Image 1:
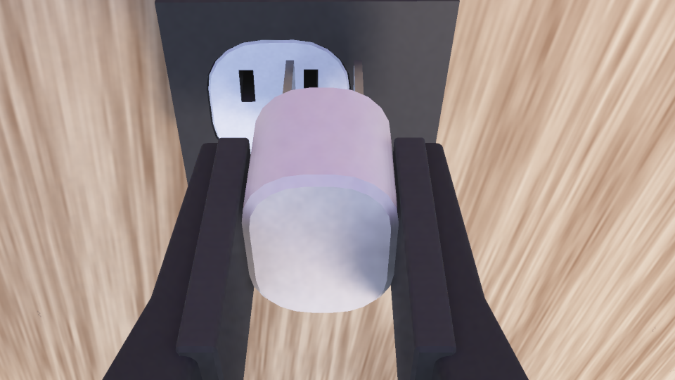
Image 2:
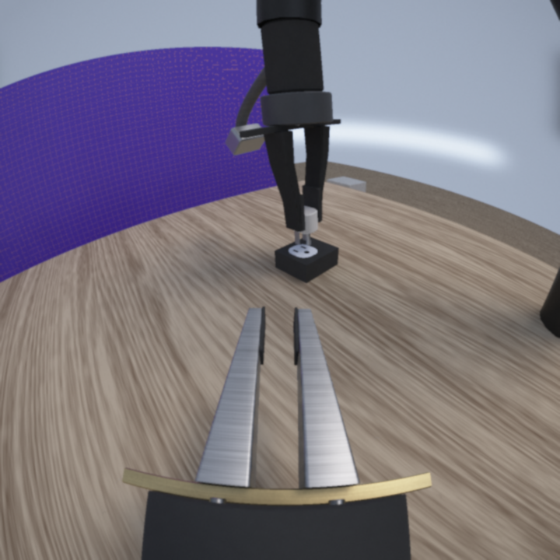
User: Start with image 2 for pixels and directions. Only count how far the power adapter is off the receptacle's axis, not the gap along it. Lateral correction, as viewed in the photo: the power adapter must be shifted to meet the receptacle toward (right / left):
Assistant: Left
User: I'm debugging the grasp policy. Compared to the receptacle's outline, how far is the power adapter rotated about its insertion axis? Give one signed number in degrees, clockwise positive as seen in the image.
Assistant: -1.5°
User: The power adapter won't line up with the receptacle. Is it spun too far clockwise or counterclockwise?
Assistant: It's spun 1.5° too far counterclockwise.
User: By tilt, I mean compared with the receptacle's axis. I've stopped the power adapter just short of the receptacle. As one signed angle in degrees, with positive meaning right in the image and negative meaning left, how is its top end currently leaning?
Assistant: -2.5°
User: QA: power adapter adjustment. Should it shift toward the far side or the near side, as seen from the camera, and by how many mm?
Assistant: Near side, 10.3 mm
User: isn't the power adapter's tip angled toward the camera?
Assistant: no
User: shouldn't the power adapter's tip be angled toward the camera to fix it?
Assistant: yes
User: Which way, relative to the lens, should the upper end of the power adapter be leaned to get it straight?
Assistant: Away from the lens
